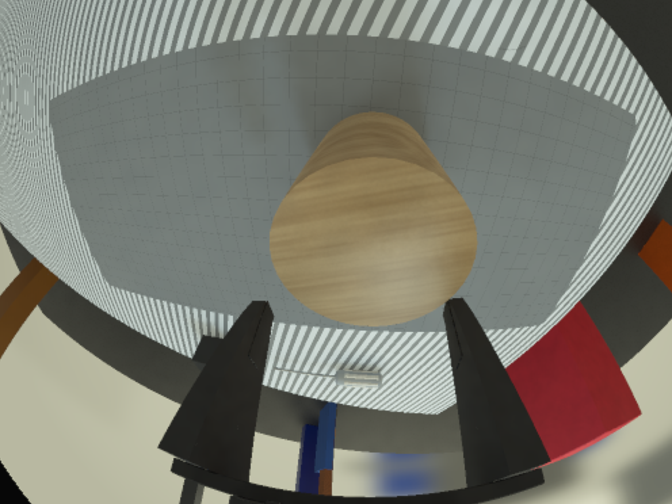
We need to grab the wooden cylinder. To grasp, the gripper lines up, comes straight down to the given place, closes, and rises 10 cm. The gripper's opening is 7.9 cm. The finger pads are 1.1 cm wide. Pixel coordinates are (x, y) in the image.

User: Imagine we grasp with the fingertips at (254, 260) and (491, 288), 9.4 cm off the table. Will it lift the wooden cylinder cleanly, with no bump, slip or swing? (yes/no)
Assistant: no
